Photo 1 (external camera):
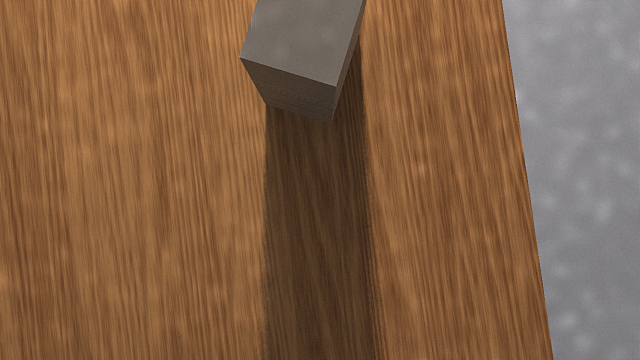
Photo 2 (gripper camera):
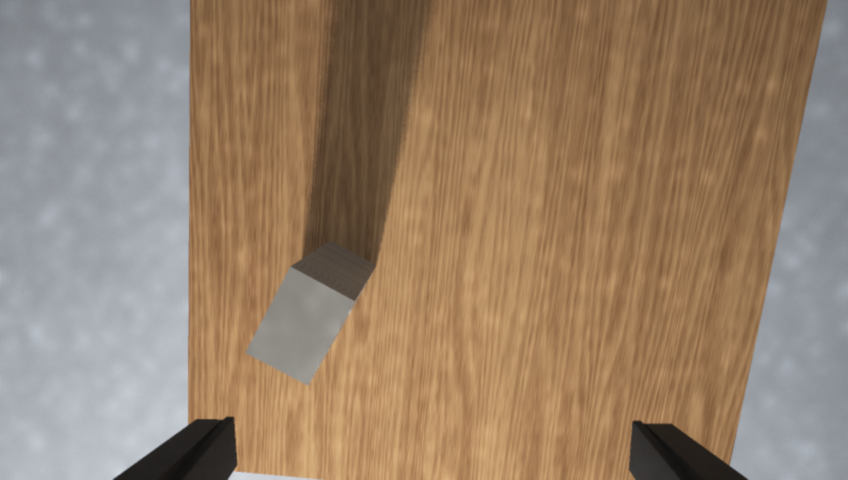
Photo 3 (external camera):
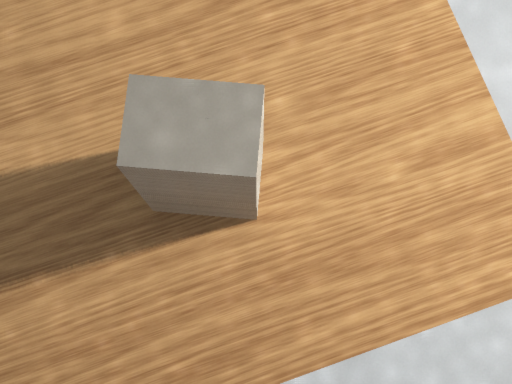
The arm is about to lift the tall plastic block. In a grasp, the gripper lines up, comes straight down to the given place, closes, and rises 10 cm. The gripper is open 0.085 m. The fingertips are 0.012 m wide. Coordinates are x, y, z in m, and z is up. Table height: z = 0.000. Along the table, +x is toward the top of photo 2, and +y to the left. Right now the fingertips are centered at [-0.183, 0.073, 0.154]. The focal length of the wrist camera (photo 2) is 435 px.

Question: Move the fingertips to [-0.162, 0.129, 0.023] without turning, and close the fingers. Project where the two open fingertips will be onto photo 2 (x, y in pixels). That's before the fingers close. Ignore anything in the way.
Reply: [239, 246] and [405, 246]

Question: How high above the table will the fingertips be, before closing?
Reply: 0.023 m

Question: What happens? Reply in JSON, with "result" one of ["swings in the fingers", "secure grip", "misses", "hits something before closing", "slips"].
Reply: {"result": "slips"}
